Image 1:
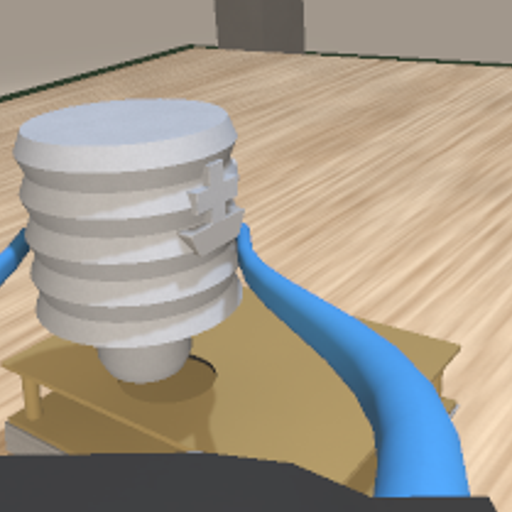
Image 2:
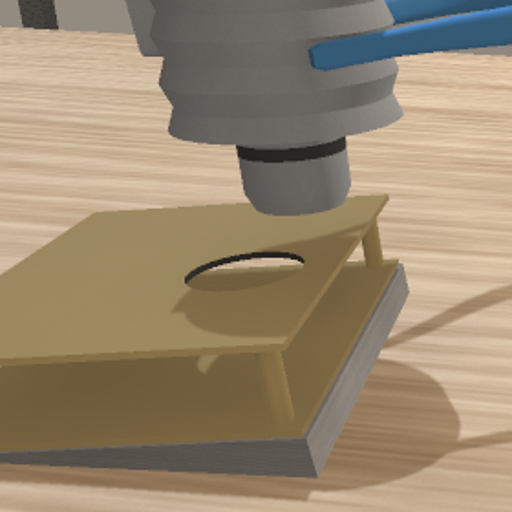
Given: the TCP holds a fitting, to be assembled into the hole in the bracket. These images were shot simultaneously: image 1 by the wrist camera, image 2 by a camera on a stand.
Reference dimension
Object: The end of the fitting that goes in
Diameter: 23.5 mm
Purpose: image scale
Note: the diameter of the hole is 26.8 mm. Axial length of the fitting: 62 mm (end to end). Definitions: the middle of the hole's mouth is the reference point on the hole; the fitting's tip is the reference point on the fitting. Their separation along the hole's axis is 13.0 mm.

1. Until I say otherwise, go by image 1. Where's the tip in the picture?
[146, 360]
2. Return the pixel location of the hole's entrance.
[167, 376]
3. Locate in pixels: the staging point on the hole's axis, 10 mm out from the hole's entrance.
[166, 343]
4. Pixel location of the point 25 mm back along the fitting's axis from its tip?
[137, 269]
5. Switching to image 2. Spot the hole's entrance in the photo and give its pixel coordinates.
[245, 270]
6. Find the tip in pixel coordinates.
[300, 203]
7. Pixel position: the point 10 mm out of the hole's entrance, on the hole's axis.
[235, 227]
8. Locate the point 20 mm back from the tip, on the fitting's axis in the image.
[287, 112]
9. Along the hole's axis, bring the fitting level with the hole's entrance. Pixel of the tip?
[311, 259]
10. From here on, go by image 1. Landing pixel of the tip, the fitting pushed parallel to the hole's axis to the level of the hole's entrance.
[149, 406]
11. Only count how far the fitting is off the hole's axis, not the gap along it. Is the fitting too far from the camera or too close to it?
Too close to the camera, by 14.0 mm.
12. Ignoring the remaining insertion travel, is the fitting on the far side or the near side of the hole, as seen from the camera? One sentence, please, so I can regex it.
It is on the near side.
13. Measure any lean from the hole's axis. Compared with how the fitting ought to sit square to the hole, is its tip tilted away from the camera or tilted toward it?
Away from the camera
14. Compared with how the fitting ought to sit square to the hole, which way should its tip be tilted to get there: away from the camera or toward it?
Toward it
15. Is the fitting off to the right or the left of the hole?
It's off to the left.
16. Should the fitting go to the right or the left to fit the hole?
It should go to the right.
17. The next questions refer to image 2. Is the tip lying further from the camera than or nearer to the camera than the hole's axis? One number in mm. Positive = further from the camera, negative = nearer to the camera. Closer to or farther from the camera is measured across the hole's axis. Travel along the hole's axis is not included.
0.6
